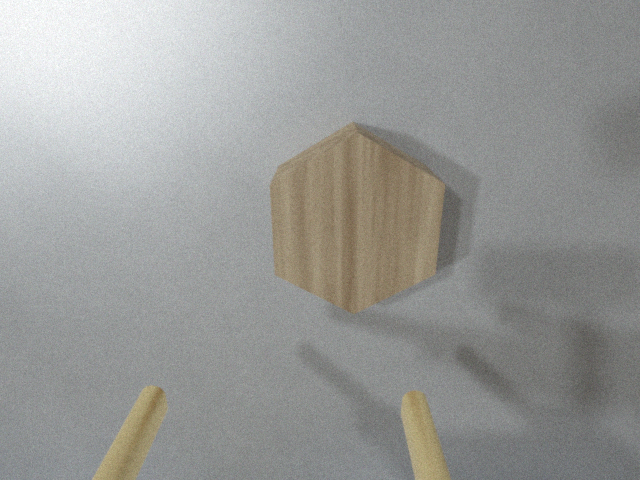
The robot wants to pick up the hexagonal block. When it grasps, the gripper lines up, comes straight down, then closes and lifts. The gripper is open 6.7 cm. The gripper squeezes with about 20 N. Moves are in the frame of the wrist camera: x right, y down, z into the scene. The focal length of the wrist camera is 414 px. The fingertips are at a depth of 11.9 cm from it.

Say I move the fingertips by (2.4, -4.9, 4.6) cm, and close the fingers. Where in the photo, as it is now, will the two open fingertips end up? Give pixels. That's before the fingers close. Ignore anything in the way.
(269, 231) and (437, 234)

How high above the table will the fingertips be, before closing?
1.2 cm

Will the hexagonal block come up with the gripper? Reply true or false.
true

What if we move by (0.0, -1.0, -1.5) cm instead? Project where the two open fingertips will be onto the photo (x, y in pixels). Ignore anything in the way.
(145, 382) and (413, 387)

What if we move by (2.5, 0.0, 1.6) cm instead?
(263, 379) and (468, 383)

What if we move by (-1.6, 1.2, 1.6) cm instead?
(136, 417) and (342, 421)
